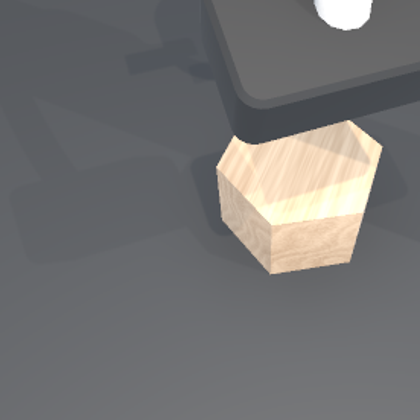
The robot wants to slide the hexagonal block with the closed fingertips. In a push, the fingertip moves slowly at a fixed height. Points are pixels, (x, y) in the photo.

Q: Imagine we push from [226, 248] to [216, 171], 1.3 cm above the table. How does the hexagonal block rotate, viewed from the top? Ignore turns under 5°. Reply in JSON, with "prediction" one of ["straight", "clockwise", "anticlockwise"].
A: {"prediction": "clockwise"}
